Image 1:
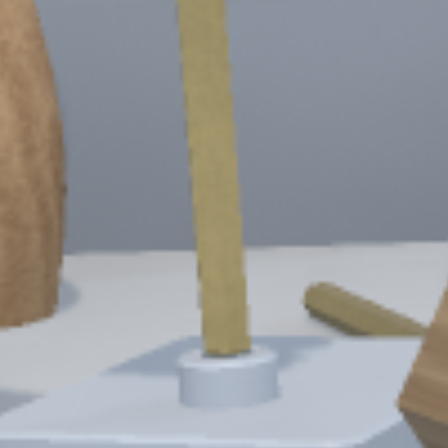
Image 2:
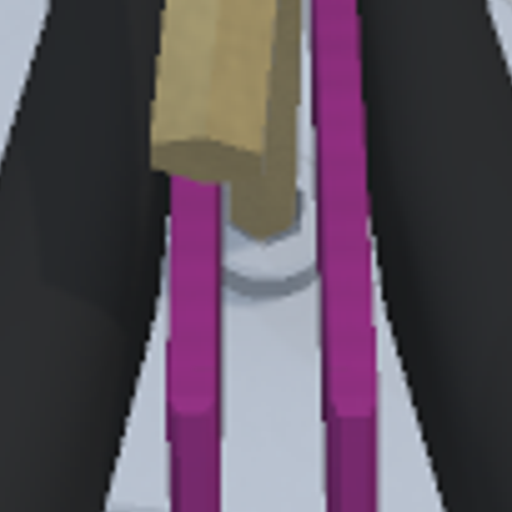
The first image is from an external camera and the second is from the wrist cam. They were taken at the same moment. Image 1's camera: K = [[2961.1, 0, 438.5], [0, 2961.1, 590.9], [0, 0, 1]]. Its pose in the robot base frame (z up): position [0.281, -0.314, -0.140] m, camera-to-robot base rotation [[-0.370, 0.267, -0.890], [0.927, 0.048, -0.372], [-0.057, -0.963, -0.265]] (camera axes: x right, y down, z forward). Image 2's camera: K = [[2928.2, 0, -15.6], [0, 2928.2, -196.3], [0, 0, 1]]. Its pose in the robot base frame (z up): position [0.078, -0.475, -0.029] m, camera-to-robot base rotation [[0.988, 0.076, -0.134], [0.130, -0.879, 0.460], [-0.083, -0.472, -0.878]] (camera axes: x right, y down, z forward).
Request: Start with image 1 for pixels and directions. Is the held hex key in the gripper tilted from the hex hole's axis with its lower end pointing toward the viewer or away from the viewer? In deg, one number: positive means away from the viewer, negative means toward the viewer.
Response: 0
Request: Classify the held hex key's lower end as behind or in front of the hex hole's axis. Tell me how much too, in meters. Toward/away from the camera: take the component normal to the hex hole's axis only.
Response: behind, 0.0002 m
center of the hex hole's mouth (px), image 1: (226,353)
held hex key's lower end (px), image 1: (227,351)
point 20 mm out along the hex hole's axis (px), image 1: (206,100)
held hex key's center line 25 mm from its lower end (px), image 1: (202,33)
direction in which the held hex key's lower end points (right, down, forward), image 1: [0.06, 0.96, 0.27]
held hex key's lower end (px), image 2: (262,206)
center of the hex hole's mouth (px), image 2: (265,208)
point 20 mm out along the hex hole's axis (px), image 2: (266,66)
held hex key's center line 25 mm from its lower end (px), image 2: (263,23)
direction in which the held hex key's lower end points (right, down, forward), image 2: [0.08, 0.47, 0.88]
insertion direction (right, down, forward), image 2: [0.08, 0.47, 0.88]
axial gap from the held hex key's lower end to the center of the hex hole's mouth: 0.0002 m
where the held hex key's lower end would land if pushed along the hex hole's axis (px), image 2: (262,207)
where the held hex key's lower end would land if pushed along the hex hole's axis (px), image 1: (227,353)
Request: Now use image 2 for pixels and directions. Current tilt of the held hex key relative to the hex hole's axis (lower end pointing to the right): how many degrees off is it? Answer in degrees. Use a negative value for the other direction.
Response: 0
